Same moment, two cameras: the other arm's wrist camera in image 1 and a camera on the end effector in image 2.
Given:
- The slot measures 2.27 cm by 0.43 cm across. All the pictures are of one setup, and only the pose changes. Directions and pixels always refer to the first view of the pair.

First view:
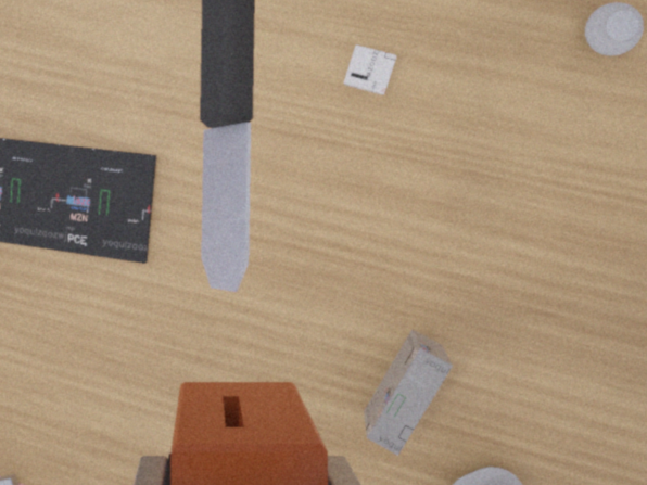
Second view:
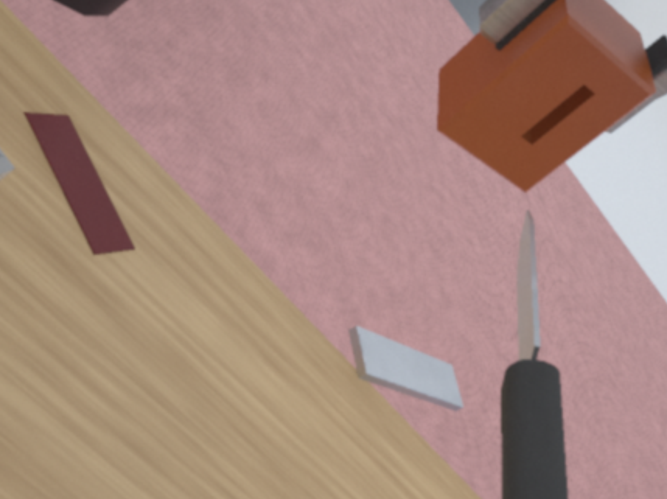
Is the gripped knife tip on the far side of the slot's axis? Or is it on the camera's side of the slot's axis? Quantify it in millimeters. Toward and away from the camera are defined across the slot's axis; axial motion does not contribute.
15.8 mm to the far side
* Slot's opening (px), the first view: (232, 410)
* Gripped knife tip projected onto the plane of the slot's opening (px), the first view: (223, 391)
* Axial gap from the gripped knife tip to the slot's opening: 27.9 mm

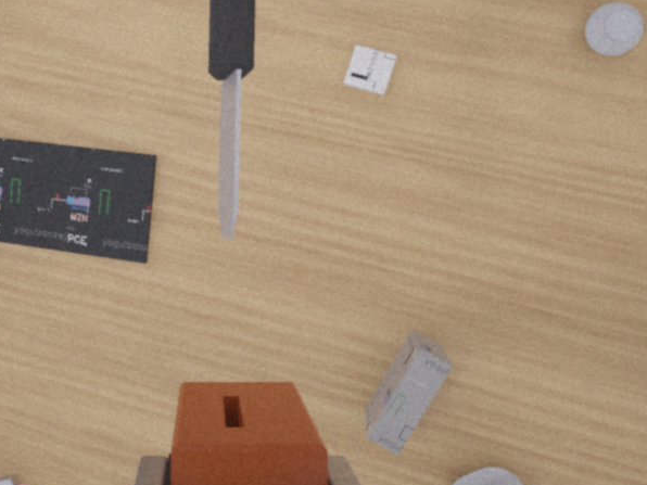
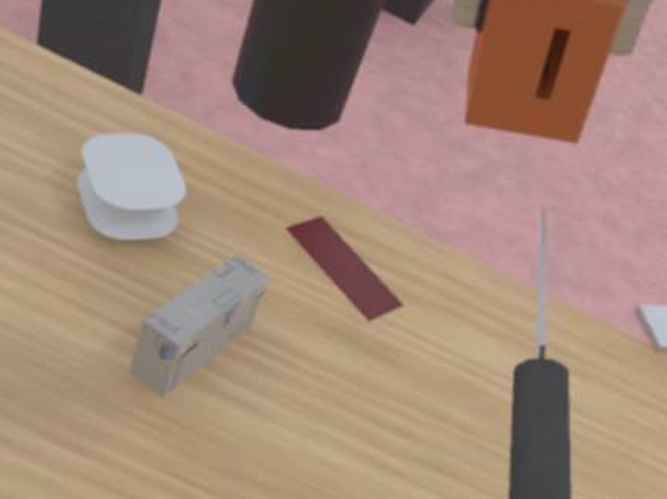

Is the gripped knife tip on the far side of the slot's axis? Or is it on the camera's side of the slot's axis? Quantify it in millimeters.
18.0 mm to the far side
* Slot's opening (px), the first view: (232, 410)
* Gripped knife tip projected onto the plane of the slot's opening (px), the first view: (226, 388)
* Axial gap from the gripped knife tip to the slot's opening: 41.8 mm

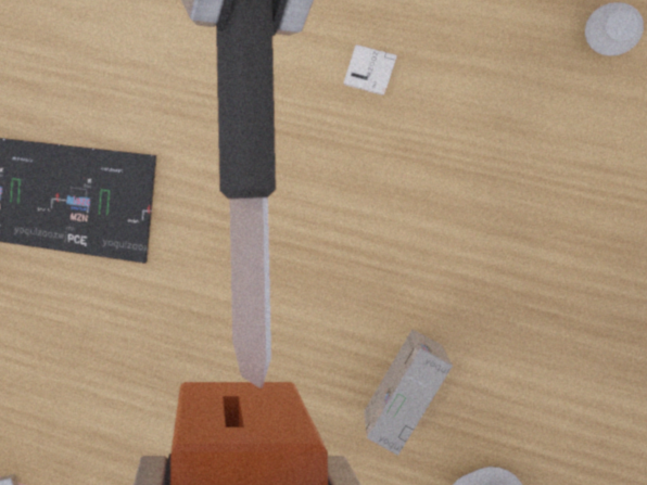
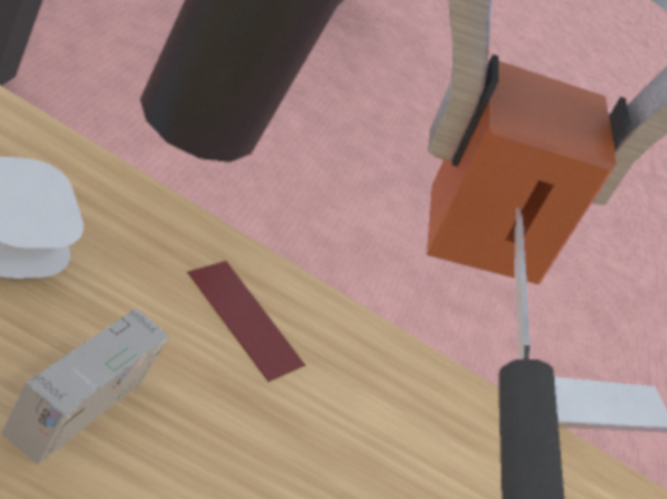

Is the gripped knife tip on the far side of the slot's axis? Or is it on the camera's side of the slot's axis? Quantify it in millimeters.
2.2 mm to the camera's side
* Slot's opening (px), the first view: (232, 410)
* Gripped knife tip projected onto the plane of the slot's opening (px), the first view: (251, 414)
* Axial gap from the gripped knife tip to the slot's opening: 7.9 mm

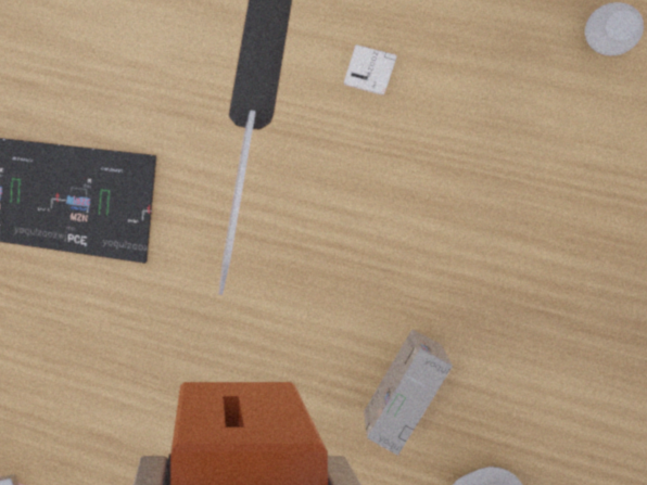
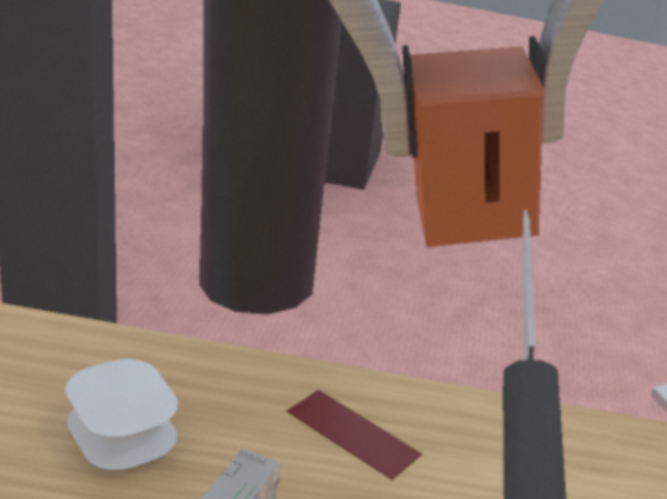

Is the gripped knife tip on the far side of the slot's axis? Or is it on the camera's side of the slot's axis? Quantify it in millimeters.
0.3 mm to the camera's side
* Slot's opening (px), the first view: (232, 410)
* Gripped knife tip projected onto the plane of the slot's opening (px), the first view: (220, 411)
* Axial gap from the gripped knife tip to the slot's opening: 28.9 mm

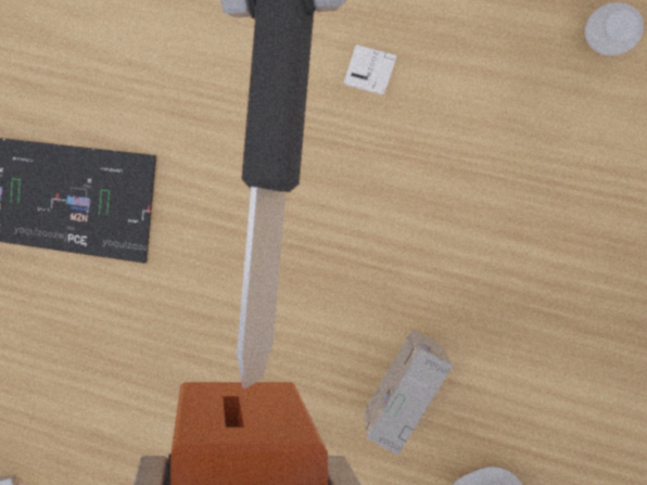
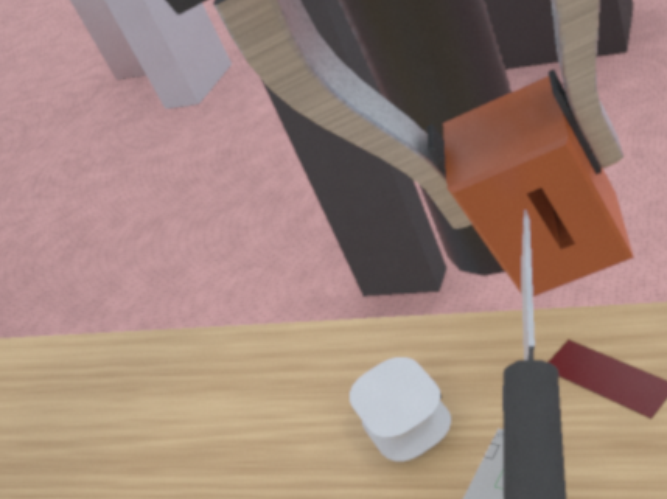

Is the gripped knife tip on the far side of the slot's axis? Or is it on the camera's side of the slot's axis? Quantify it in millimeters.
9.9 mm to the camera's side
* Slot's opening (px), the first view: (232, 410)
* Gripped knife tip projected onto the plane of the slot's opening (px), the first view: (253, 425)
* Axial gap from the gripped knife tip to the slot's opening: 9.9 mm

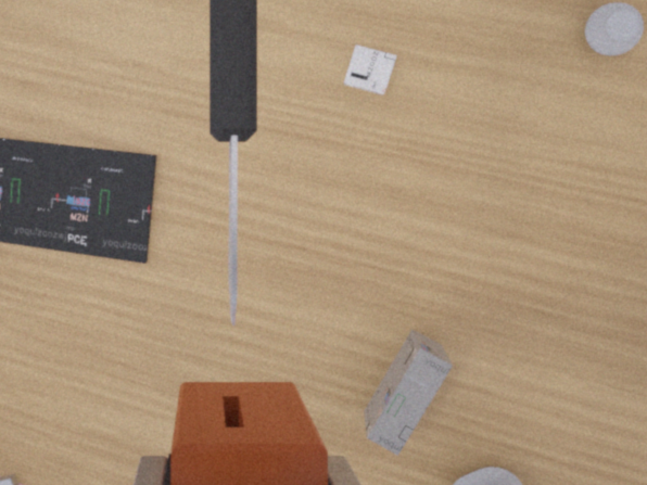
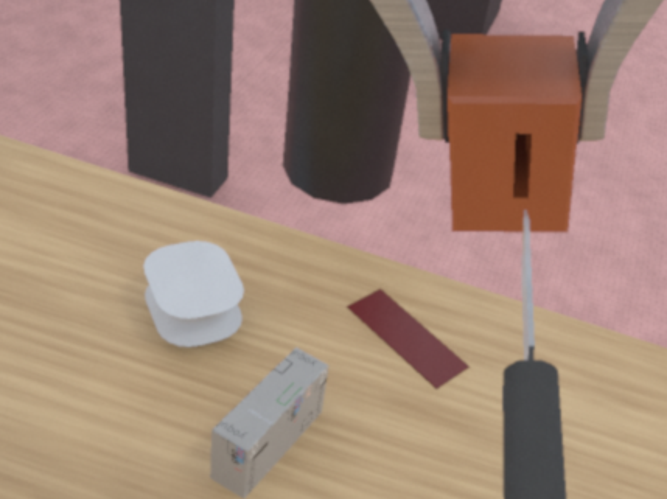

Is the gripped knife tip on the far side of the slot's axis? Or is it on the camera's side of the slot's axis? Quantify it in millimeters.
0.0 mm
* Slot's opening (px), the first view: (232, 410)
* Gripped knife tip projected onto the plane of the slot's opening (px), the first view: (232, 410)
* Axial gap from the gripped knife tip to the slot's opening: 22.4 mm
